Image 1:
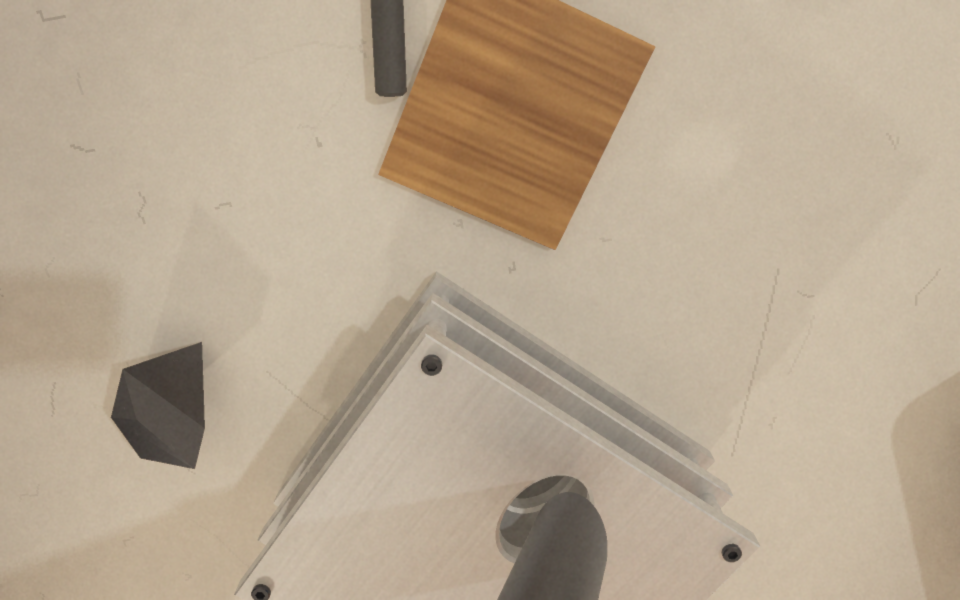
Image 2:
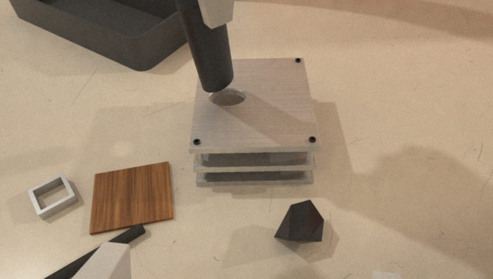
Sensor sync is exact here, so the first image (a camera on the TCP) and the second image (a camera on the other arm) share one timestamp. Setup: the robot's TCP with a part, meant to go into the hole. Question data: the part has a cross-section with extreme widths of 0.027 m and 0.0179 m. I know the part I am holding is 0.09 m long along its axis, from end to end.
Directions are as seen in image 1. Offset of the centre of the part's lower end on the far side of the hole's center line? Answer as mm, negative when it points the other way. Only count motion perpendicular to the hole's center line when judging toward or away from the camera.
-3
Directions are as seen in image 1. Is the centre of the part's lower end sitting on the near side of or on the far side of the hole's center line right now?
Near side
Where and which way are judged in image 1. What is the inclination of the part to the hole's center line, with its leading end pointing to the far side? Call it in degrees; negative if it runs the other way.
15
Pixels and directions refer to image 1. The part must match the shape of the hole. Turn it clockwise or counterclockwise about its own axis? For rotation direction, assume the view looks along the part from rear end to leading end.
Clockwise
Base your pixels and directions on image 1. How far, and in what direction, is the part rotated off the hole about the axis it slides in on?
35 degrees counterclockwise
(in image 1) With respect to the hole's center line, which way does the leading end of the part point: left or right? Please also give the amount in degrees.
Right, 13°
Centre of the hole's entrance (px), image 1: (544, 521)
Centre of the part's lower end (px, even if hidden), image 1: (569, 545)
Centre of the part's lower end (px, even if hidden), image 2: (218, 81)
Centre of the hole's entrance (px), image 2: (227, 96)
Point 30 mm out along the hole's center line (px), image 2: (224, 65)
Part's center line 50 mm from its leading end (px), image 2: (208, 39)
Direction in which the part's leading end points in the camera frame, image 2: [0.05, 0.37, 0.93]
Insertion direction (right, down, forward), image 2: [0.02, 0.67, 0.75]
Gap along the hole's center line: 15 mm
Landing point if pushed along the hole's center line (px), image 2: (219, 95)
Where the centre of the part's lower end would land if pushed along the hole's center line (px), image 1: (563, 507)
